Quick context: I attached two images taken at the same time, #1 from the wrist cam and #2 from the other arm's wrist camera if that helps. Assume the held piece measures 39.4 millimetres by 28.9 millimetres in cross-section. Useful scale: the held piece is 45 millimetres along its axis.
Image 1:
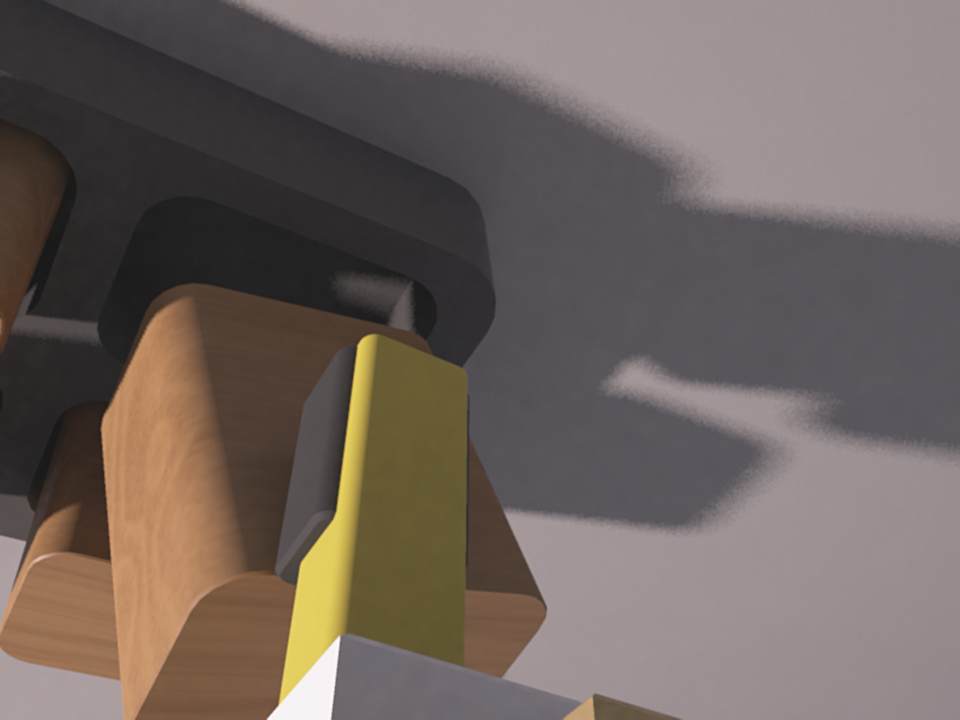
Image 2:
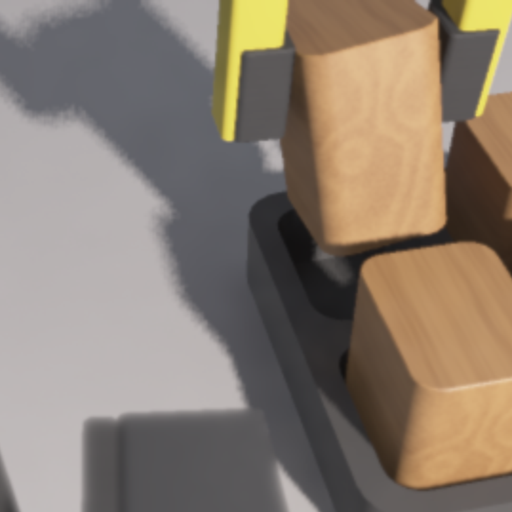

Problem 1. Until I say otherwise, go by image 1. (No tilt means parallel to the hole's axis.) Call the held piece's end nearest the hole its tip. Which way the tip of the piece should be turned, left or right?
It should be turned to the right.

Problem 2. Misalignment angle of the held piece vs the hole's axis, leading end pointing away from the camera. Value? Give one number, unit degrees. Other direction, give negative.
4

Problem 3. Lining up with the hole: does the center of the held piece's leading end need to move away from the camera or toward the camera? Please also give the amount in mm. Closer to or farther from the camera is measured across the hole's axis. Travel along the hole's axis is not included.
Toward, 0.5 mm

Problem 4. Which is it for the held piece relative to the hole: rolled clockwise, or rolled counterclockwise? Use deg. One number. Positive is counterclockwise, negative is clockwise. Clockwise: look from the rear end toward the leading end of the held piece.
0
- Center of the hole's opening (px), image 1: (269, 324)
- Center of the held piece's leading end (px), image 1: (272, 391)
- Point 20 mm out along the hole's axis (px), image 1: (258, 425)
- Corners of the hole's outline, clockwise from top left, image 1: (155, 178), (456, 295), (358, 439), (83, 353)
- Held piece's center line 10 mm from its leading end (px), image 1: (285, 442)
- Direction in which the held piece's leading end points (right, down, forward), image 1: [-0.32, -0.63, 0.71]
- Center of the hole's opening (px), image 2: (358, 255)
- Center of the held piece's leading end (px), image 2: (363, 207)
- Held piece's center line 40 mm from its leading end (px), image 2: (346, 37)
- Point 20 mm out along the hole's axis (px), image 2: (367, 186)
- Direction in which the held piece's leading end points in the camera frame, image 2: [0.19, 0.76, 0.63]
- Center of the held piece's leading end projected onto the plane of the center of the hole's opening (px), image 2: (357, 251)
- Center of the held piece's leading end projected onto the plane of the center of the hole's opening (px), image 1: (278, 328)
